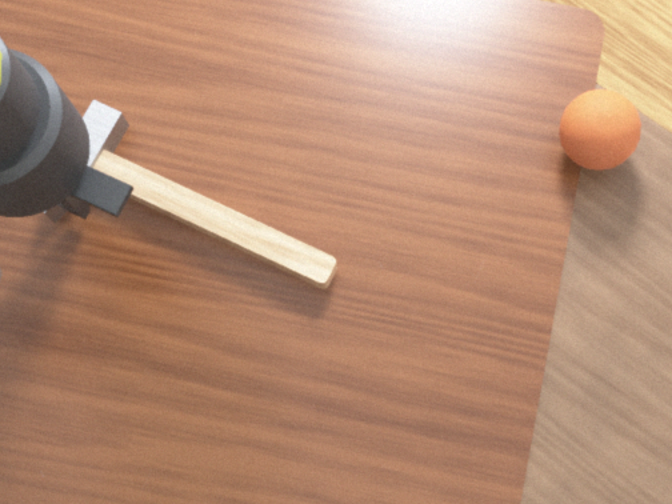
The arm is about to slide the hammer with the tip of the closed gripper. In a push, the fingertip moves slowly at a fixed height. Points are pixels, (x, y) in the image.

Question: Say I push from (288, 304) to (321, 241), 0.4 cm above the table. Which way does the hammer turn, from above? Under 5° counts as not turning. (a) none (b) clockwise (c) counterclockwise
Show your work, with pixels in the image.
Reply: In the image, it goes mostly up.
The center of mass is at (102, 162). Projected to the push's height, it's at (105, 165).
The push's line passes right of the center of mass.
Pushing up, right of the center of mass, turns it counterclockwise.
Answer: c
